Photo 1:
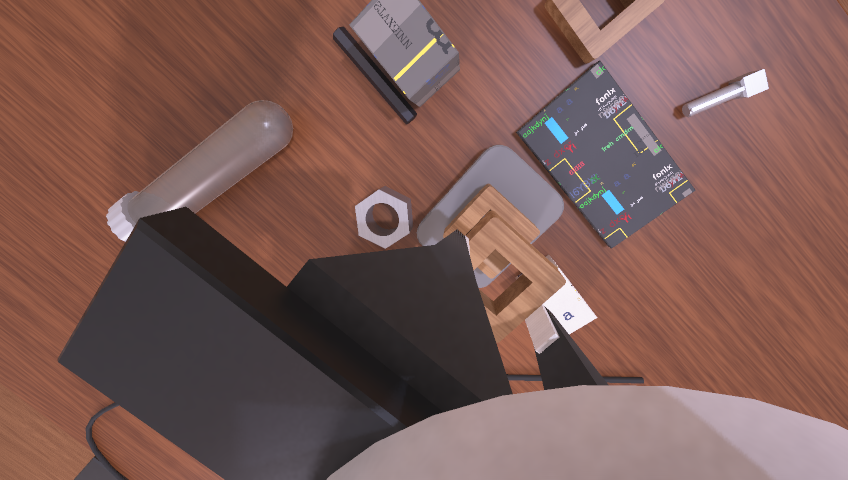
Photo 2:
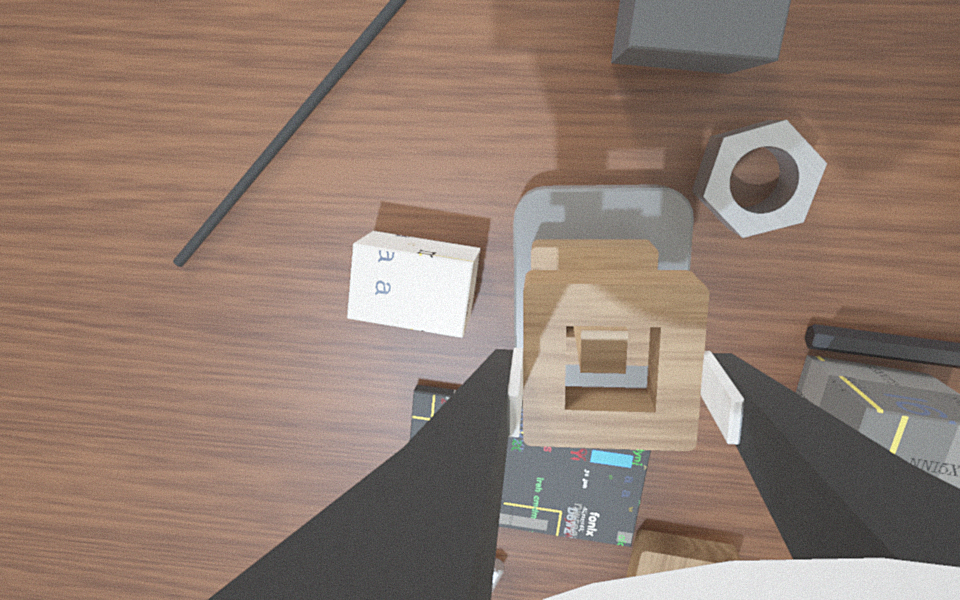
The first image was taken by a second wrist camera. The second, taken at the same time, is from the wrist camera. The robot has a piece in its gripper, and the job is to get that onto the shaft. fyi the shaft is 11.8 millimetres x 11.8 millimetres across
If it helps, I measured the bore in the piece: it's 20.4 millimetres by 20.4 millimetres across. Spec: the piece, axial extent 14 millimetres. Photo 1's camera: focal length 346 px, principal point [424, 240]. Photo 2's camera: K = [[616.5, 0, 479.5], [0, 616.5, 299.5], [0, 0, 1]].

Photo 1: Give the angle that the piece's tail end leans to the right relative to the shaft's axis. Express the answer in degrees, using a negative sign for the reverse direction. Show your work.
Leading end at [492, 271]
10 mm back along its center line: [494, 280]
If it were straight, that would be at [494, 280]
The difference has a component of 0.2 px to the right
At about 2.47 px/mm, that's 0.2 / 2.47 = 0.1 mm
Its tail end leans asin(0.1 / 10) = 1° that way, so its leading end points to the left
Final answer: +1
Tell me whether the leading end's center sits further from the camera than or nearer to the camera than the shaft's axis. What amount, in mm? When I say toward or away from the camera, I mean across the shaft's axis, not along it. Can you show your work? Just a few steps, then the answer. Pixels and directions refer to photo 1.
Photo 1: leading end at [492, 271], shaft at [497, 257]
Photo 2: leading end at [606, 348], shaft at [603, 352]
Let g be the gap along the axis, d the offset away from photo 1's camera, and s the offset to the right in photo 1
s ≈ -3.3 mm
In photo 1 it looks 5.2 mm out along the axis: 0.34 g + 0.94 d + 0.03 s = 5.2
In photo 2 it looks -0.8 mm out along the axis: 0.36 g - 0.7 d + 0.62 s = -0.8
Solving: g = 8.5 mm, d = 2.6 mm
Final answer: Further, 2.6 mm
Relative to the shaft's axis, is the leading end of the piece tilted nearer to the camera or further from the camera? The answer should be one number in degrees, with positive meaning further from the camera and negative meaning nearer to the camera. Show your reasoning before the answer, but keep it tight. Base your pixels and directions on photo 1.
If it were straight, the piece would be seen about 22° from end-on
It's seen about 22° from end-on
Its tail end leans 22 - 22 = 0°
Final answer: 0
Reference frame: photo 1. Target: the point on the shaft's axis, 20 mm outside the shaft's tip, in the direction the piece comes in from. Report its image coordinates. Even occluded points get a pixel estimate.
[501, 274]
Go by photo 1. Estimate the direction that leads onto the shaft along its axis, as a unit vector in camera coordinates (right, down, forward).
[0.11, -0.28, 0.95]
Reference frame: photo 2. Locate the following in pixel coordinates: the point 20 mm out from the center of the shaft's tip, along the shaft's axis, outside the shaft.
[611, 383]
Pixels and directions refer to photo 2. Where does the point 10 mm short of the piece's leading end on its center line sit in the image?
[610, 363]
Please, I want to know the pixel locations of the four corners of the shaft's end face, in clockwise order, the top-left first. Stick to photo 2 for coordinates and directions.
[581, 330], [628, 330], [626, 373], [580, 373]
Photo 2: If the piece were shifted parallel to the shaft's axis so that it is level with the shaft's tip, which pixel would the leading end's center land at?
[602, 336]
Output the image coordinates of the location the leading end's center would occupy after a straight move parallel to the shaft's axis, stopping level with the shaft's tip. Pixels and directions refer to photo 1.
[491, 264]
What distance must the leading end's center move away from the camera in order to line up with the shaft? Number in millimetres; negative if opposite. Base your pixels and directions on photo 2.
+4.2
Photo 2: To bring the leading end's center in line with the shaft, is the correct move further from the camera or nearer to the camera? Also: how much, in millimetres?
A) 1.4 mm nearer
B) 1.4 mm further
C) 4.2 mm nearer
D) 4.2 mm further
D
